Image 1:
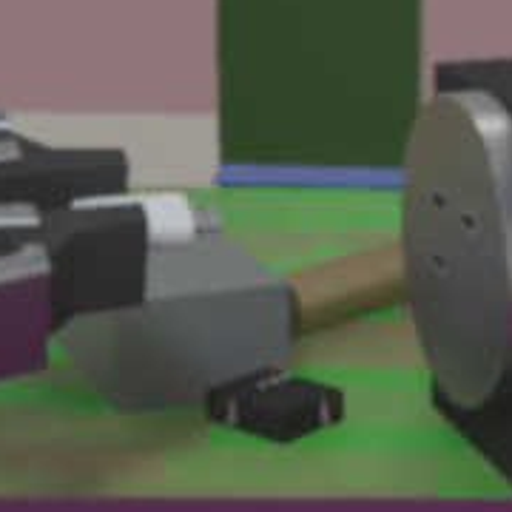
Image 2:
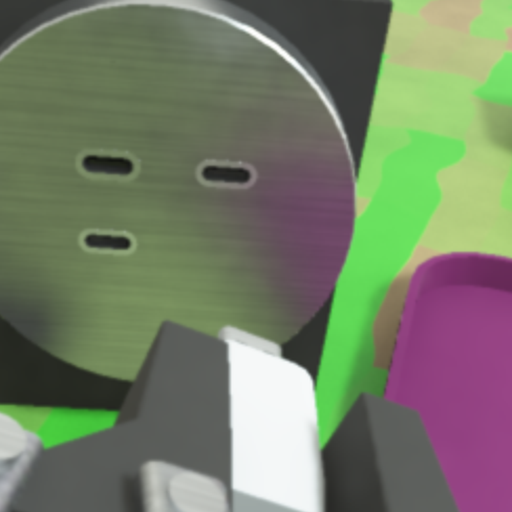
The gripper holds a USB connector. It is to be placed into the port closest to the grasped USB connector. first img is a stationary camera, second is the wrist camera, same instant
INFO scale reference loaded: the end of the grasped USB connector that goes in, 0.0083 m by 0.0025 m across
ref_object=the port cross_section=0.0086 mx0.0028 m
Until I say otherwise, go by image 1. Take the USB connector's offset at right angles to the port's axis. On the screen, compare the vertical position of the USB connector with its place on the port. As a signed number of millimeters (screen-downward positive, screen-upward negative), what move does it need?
+5.3 mm

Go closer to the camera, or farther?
Farther.
